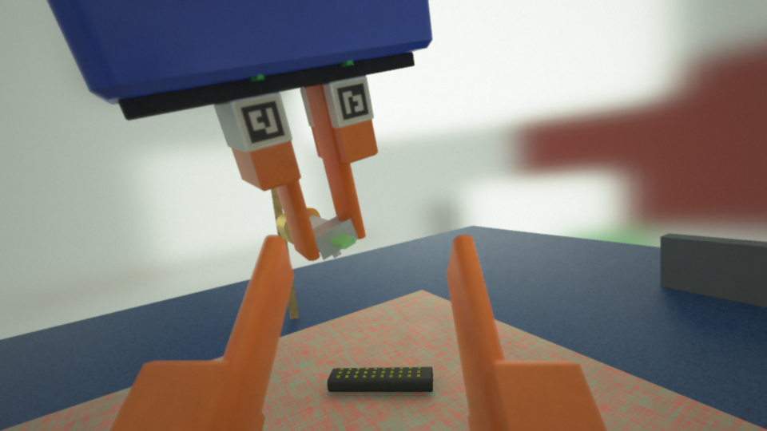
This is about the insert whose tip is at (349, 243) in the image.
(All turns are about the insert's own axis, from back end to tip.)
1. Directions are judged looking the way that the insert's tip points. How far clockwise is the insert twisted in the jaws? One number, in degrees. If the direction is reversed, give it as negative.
7
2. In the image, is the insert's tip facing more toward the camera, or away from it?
Toward
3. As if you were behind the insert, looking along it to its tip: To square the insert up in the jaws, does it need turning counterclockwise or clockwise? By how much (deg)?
Counterclockwise, 7°
